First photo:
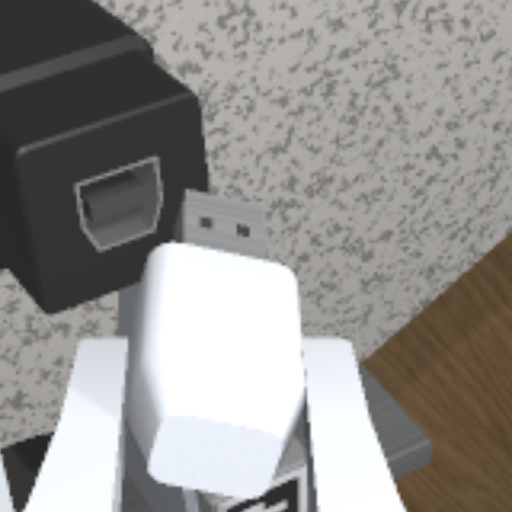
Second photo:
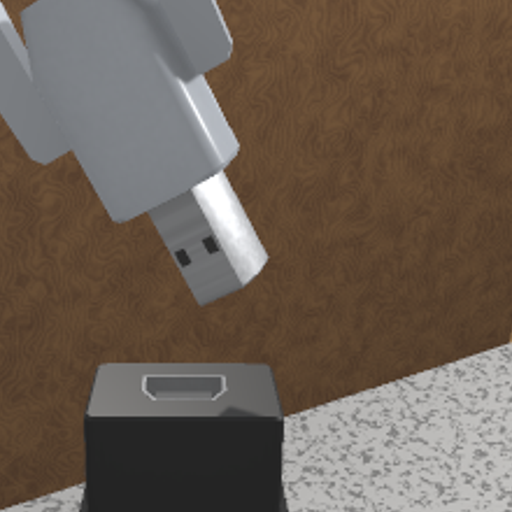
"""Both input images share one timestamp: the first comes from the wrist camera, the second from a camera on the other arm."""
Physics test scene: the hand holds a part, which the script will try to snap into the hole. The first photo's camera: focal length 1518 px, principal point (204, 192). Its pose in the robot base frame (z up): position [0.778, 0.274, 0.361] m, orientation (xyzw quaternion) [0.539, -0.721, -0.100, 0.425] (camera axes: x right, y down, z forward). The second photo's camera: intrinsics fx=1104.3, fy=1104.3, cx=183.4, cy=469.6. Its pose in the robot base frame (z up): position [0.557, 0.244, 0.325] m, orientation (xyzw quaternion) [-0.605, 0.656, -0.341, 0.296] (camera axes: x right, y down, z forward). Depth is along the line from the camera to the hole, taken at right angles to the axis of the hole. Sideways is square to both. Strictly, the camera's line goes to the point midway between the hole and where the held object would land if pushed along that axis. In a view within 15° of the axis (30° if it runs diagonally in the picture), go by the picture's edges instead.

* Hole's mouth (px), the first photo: (121, 206)
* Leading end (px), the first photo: (215, 226)
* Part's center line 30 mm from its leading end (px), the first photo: (215, 419)
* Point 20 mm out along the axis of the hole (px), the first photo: (212, 293)
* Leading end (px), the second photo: (230, 285)
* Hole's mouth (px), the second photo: (183, 388)
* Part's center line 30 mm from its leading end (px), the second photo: (92, 29)
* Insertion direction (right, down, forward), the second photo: [0.00, 0.93, 0.37]
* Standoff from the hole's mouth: 11.5 mm
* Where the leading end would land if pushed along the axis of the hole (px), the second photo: (229, 384)
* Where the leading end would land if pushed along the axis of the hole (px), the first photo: (163, 180)
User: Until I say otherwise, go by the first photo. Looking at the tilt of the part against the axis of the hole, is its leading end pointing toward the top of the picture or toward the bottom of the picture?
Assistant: Up
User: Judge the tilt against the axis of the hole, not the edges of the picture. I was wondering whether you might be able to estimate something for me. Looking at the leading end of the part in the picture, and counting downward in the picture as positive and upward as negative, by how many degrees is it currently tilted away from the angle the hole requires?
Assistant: -24°
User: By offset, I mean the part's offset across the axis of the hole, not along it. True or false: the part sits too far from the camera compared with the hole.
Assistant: True
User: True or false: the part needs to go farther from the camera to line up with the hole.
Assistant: False
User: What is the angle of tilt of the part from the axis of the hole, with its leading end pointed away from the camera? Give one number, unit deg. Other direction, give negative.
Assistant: +16
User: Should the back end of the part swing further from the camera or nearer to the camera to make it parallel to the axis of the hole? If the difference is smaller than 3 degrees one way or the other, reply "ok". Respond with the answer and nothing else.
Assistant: Further
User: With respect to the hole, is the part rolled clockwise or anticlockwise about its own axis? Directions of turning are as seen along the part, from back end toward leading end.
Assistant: Clockwise
